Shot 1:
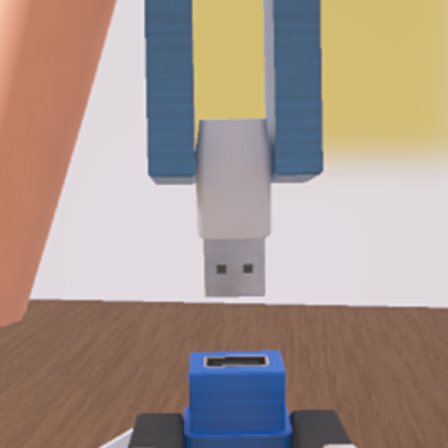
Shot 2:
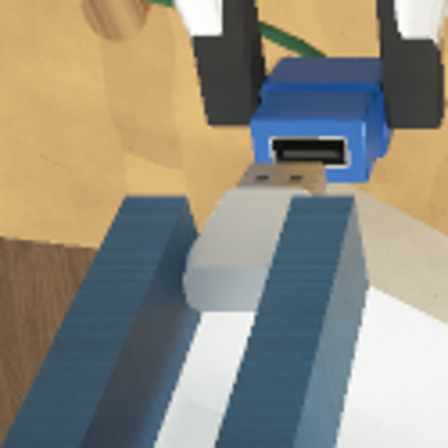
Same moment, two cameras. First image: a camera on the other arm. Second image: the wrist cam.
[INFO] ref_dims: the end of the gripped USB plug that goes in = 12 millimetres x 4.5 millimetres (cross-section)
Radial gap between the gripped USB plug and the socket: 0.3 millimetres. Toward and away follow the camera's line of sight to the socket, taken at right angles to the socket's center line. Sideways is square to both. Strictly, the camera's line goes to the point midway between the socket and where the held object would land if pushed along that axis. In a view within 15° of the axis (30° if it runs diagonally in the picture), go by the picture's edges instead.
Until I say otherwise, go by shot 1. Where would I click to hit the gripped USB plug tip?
[234, 294]
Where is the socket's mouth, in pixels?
[236, 361]
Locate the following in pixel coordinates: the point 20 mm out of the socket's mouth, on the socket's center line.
[235, 268]
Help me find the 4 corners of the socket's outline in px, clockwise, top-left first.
[206, 357], [265, 356], [267, 365], [206, 366]
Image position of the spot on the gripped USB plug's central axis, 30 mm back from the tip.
[232, 142]
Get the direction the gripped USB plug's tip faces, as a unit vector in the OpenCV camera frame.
[0.02, 0.98, 0.21]
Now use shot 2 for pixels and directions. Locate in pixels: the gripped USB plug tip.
[289, 174]
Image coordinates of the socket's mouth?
[309, 151]
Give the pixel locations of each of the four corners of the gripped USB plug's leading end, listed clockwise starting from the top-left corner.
[249, 161], [324, 161], [328, 186], [253, 186]
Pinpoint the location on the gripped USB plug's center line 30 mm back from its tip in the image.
[239, 273]
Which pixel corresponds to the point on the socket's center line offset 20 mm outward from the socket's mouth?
[283, 206]
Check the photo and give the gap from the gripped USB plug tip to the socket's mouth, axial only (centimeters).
1.56 cm
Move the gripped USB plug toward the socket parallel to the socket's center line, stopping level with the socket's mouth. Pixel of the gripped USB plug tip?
[309, 133]
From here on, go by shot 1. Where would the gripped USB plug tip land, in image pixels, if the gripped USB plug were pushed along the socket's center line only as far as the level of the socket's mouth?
[235, 367]
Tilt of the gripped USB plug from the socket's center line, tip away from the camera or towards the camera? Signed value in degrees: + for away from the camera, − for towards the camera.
0.0
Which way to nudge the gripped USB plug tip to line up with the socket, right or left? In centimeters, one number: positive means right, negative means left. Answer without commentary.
0.02
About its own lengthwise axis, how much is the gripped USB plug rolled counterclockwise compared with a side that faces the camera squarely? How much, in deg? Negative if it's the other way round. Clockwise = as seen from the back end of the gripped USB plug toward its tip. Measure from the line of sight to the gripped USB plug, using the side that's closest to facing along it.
3.0
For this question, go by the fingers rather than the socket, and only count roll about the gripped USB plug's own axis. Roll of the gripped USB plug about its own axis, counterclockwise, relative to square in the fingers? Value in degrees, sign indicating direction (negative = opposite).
0.0
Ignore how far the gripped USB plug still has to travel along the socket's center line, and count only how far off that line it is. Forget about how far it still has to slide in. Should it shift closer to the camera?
No
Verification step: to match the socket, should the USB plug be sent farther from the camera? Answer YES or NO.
YES
